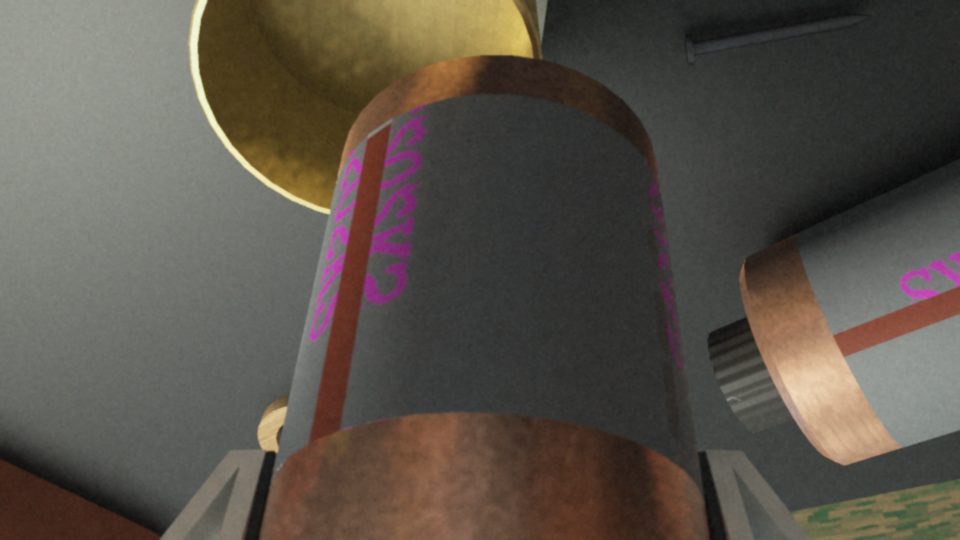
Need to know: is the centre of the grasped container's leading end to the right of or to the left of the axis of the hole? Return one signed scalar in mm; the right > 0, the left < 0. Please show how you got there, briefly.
Leading end at (498, 175), hole at (368, 85)
Gap along the axis ≈ 7.9 mm
Pushed straight in, it lands at (497, 145)
Its miss has a component of 134.7 px to the right
Scale that way ≈ 6.75 px/mm
Offset = 134.7 / 6.75 = 20.0 mm
Answer: 20.0

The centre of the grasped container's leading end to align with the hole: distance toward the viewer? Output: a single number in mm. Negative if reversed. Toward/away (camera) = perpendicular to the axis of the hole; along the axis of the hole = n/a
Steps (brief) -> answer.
Leading end at (498, 175), hole at (368, 85)
Gap along the axis ≈ 7.9 mm
Pushed straight in, it lands at (497, 145)
Its miss has a component of 46.8 px away from the viewer
Scale that way ≈ 5.88 px/mm
Offset = 46.8 / 5.88 = 8.0 mm
Answer: 8.0

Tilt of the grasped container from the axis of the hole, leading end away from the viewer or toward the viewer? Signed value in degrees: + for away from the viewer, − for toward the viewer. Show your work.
Leading end at (498, 175)
50 mm back along its center line: (486, 504)
If it were straight, that would be at (504, 465)
The difference has a component of 46.5 px away from the viewer
At about 5.69 px/mm, that's 46.5 / 5.69 = 8.2 mm
Its rear end leans asin(8.2 / 50) = 9° that way, so its leading end points toward the viewer
Answer: -9

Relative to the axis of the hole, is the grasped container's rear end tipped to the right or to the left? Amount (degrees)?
1° left

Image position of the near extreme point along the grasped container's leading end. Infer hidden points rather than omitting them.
(519, 59)

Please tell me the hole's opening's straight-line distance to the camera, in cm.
12.1 cm

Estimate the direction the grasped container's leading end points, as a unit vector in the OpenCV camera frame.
[0.04, -0.77, 0.63]

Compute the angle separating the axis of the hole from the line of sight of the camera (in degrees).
30
